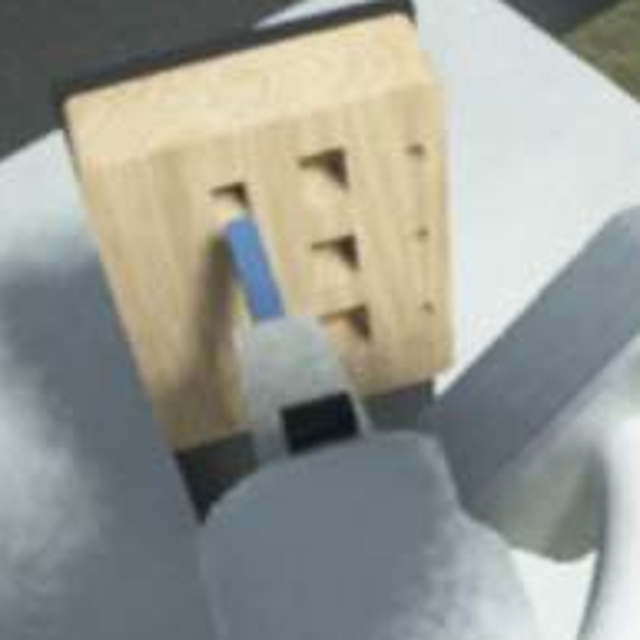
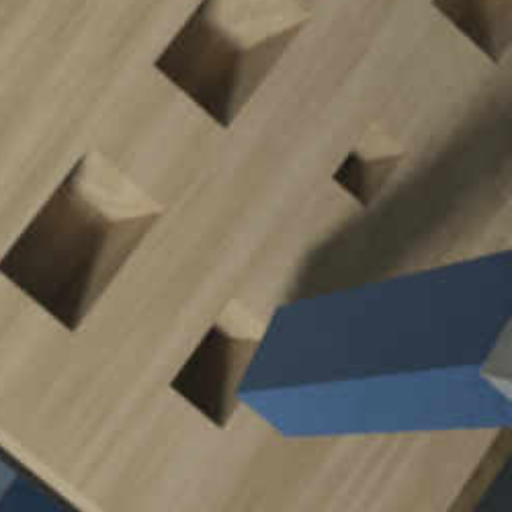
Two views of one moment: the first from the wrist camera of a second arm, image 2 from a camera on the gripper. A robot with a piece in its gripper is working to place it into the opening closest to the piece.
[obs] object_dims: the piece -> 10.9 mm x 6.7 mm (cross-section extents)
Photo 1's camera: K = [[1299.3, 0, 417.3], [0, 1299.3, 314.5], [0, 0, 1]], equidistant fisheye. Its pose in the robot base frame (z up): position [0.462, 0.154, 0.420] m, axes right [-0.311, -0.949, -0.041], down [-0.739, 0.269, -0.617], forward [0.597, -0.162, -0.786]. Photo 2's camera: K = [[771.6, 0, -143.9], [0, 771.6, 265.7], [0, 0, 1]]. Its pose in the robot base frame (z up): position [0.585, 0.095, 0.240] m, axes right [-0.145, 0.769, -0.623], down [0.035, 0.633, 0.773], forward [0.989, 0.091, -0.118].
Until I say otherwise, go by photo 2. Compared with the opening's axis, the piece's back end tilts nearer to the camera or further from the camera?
Further

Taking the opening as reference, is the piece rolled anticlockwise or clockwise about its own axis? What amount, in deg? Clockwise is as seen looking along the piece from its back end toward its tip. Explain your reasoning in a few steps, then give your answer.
Across its tip, its midline runs from x=257, y=411 to x=294, y=333
Matched to the opening, that would run from x=257, y=411 to x=294, y=333
So it's rolled about 0°
Final answer: 0 deg

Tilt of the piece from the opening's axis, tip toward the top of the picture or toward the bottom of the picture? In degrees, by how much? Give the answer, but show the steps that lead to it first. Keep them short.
Tip at x=276, y=371
20 mm back along its center line: x=487, y=339
If it were straight, that would be at x=463, y=398
The difference has a component of 62.4 px toward the top of the picture
At about 13.58 px/mm, that's 62.4 / 13.58 = 4.6 mm
Its back end leans asin(4.6 / 20) = 13° that way, so its tip points toward the bottom of the picture
Final answer: Down, 13 deg
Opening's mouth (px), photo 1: x=232, y=203
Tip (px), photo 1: x=239, y=228
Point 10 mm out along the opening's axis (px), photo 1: x=242, y=235
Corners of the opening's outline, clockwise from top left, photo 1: x=210, y=189, x=245, y=180, x=252, y=217, x=219, y=226
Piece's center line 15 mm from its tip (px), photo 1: x=259, y=287
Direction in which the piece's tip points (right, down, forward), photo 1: [-0.33, -0.86, 0.38]
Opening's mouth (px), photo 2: x=226, y=363
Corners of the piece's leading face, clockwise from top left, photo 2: x=274, y=316, x=314, y=350, x=278, y=428, x=236, y=393
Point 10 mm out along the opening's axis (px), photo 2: x=291, y=372
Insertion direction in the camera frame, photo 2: [-0.15, 0.03, 0.99]
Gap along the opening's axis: 7.9 mm
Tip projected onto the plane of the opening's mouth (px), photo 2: x=226, y=364
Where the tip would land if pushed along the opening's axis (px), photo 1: x=231, y=203
